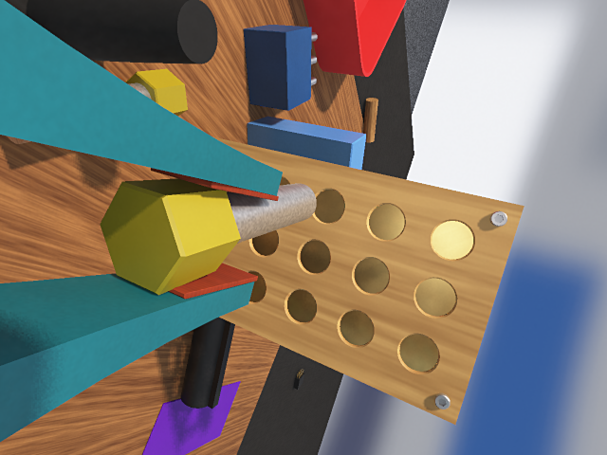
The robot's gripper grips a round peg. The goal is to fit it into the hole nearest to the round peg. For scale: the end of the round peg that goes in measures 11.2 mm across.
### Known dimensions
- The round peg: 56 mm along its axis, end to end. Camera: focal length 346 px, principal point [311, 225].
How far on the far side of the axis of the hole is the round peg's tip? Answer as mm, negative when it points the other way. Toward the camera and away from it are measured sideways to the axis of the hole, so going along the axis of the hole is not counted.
+0.8
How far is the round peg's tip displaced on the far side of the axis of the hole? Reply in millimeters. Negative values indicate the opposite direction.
+0.8
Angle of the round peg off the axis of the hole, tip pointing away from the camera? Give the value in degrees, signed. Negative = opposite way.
0
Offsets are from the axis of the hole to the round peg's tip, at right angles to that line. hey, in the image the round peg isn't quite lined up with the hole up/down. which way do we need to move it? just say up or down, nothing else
up
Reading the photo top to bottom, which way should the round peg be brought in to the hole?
Toward the top
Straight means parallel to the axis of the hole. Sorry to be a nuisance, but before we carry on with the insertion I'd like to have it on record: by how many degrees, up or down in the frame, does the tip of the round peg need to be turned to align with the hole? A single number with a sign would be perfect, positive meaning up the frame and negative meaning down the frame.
-11°
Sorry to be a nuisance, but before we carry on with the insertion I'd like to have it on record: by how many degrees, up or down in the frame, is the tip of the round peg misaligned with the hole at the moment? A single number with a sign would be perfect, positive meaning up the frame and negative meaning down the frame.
+11°
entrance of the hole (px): [327, 206]
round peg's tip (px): [299, 202]
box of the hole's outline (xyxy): [311, 189, 343, 223]
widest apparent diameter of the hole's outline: 34 px
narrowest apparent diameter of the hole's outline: 32 px
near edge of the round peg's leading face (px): [316, 206]
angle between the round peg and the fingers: 11 degrees
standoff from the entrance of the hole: 23.1 mm
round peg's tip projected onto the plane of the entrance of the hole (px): [324, 207]
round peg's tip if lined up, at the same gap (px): [302, 200]
